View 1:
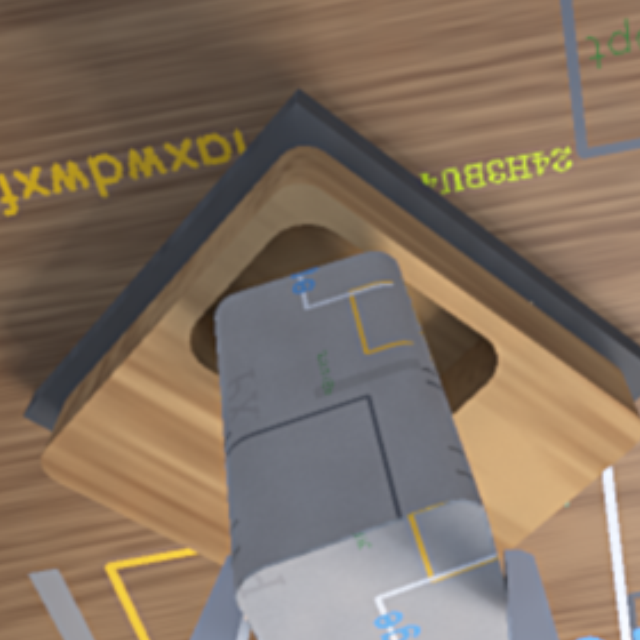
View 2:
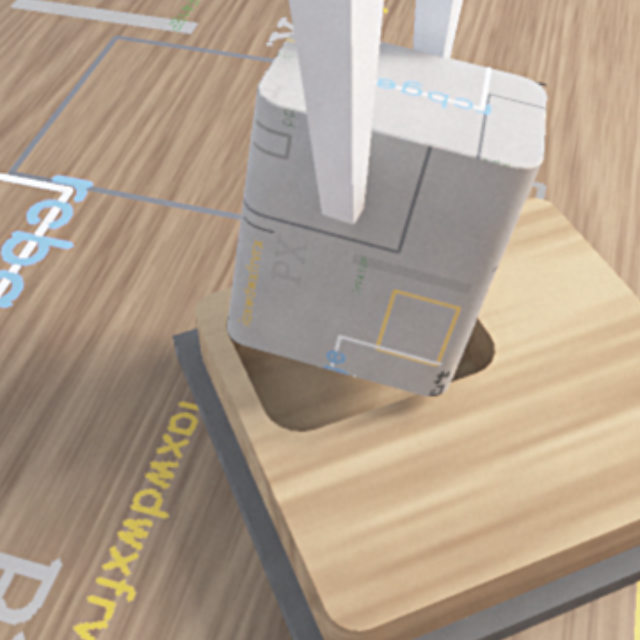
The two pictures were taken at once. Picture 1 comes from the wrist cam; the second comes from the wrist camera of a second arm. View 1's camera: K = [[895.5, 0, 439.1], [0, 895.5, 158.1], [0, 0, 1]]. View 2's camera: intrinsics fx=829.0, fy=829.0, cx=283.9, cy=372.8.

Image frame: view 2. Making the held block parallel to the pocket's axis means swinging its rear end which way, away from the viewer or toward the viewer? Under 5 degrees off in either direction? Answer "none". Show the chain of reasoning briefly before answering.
If it were straight, the held block would be seen about 41° from end-on
It's seen about 49° from end-on
Its rear end leans 49 - 41 = 8° away from the viewer, so its leading end points toward the viewer
So: toward
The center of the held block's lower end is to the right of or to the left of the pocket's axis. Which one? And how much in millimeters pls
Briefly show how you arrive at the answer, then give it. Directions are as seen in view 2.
Leading end at (347, 320), pocket at (358, 334)
Gap along the axis ≈ 6.1 mm
Pushed straight in, it lands at (346, 338)
Its miss has a component of 11.6 px to the left
Scale that way ≈ 4.52 px/mm
Offset = 11.6 / 4.52 = 2.6 mm
So: 2.6 mm left
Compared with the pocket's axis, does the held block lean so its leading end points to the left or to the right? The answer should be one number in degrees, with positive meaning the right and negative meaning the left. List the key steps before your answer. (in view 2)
Leading end at (347, 320)
50 mm back along its center line: (404, 107)
If it were straight, that would be at (358, 123)
The difference has a component of 45.1 px to the right
At about 5.89 px/mm, that's 45.1 / 5.89 = 7.7 mm
Its rear end leans asin(7.7 / 50) = 9° that way, so its leading end points to the left
So: -9
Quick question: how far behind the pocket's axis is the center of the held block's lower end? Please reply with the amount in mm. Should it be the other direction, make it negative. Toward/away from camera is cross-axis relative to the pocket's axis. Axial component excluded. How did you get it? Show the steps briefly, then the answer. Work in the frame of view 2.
View 2: leading end at (347, 320), pocket at (358, 334)
View 1: leading end at (334, 365), pocket at (347, 353)
Let g be the gap along the axis, d the offset away from view 2's camera, and s the offset to the right in view 2
s ≈ -2.6 mm
In view 2 it looks 3.0 mm out along the axis: 0.65 g + 0.76 d + 0.01 s = 3.0
In view 1 it looks 2.3 mm out along the axis: 0.61 g - 0.33 d + 0.72 s = 2.3
Solving: g = 6.1 mm, d = -1.3 mm
So: -1.3
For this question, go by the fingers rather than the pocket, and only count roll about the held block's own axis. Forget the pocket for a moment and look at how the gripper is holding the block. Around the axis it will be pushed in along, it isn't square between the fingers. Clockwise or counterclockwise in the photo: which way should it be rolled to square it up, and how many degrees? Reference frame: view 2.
clockwise, 11 degrees
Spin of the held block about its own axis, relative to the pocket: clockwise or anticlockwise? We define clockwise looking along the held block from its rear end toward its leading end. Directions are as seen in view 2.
clockwise
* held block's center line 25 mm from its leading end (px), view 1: (358, 471)
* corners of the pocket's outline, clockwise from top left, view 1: (300, 207), (515, 357), (386, 476), (171, 347)
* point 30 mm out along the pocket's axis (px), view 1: (344, 467)
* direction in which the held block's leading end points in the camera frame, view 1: [-0.25, -0.50, 0.83]
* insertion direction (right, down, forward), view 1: [-0.08, -0.43, 0.90]
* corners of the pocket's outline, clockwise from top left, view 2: (216, 308), (425, 244), (510, 362), (278, 442)
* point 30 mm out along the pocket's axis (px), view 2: (365, 234)
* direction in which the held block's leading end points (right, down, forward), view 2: [-0.14, 0.69, 0.71]
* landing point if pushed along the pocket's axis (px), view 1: (335, 345)
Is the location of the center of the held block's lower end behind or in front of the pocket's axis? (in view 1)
in front
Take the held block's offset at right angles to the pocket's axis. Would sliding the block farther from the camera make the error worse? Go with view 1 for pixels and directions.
No
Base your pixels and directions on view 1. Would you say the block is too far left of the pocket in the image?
Yes
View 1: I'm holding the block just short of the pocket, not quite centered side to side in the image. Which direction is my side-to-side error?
Leftward.
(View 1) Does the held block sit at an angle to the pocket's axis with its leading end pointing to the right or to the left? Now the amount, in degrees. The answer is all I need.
11 degrees left
